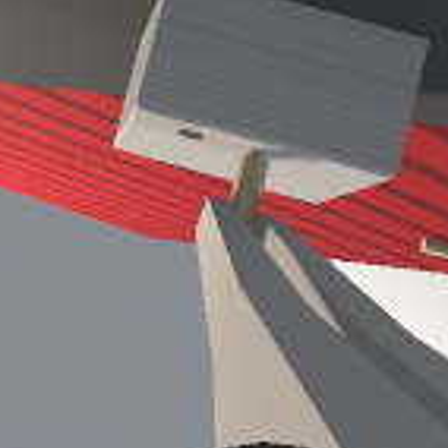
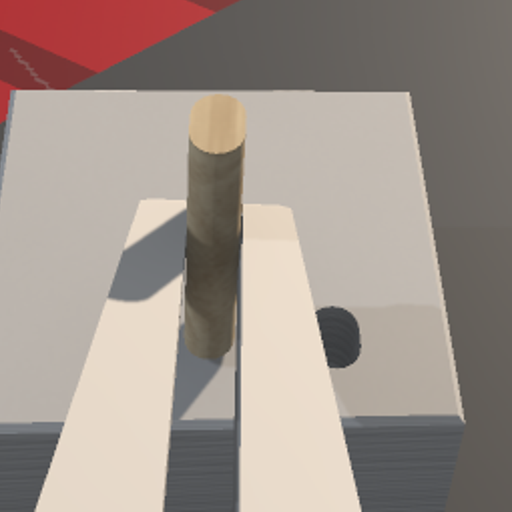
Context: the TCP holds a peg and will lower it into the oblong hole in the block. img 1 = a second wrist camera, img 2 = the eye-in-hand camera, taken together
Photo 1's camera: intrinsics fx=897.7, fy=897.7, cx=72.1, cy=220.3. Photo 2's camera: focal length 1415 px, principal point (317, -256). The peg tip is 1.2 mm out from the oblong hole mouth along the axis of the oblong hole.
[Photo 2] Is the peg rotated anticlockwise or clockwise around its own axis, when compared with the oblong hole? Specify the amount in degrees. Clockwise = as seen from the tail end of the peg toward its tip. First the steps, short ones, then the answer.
Across its tip, its midline runs from (184, 327) to (234, 329)
Matched to the oblong hole, that would run from (184, 328) to (234, 327)
So it's rolled about 3° clockwise
Final answer: clockwise, 3°
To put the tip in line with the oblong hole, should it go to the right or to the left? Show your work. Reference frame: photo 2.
Tip at (209, 328), oblong hole at (334, 336)
Gap along the axis ≈ 1.2 mm
Pushed straight in, it lands at (209, 335)
Its miss has a component of 124.7 px to the left
Scale that way ≈ 9.3 px/mm
Offset = 124.7 / 9.3 = 13.4 mm
Final answer: right
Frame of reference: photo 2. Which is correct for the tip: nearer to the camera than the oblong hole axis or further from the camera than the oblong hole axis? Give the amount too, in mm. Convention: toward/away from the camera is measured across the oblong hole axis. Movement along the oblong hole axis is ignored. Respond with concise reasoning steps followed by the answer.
Photo 2: tip at (209, 328), oblong hole at (334, 336)
Photo 1: tip at (254, 159), oblong hole at (191, 134)
Let g be the gap along the axis, d the offset away from photo 2's camera, and s the offset to the right in photo 2
s ≈ -13.4 mm
In photo 2 it looks -1.3 mm out along the axis: 0.57 g + 0.82 d + 0.06 s = -1.3
In photo 1 it looks 1.6 mm out along the axis: 0.98 g + 0.21 d - 0.06 s = 1.6
Solving: g = 1.1 mm, d = -1.4 mm
Final answer: nearer, 1.4 mm
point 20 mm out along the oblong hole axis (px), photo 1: (166, 231)
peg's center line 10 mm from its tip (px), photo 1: (243, 207)
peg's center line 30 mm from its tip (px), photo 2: (217, 135)
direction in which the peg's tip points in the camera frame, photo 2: [-0.06, 0.84, 0.54]
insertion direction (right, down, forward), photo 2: [-0.08, 0.84, 0.54]
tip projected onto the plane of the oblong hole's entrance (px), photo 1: (256, 153)
